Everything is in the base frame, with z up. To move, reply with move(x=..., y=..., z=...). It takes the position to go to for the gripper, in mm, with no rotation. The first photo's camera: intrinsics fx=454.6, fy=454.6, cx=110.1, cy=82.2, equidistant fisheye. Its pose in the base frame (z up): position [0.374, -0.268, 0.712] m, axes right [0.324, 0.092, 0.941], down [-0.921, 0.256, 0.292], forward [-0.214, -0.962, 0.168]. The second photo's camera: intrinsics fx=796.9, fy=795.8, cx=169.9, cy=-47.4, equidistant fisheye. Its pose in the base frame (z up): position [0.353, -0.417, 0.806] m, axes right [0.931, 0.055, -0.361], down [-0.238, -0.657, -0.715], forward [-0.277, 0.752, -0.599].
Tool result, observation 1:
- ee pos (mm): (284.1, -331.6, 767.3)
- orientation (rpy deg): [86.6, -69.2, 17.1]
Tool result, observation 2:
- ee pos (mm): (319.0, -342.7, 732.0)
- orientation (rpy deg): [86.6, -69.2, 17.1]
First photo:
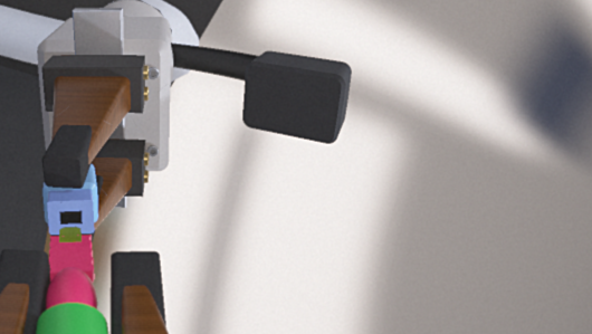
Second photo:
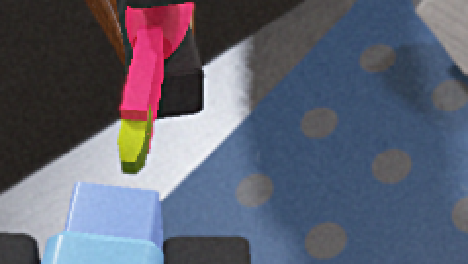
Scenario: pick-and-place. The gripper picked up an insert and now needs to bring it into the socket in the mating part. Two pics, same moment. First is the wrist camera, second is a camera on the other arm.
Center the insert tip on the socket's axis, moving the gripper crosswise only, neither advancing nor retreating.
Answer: move(x=319.1, y=-342.7, z=732.1)
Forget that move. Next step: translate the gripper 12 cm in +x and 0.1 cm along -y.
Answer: move(x=439.0, y=-343.7, z=732.0)
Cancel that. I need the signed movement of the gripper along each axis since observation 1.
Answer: (34.9, -11.1, -35.3)
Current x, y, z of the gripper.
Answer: (319.0, -342.7, 732.0)
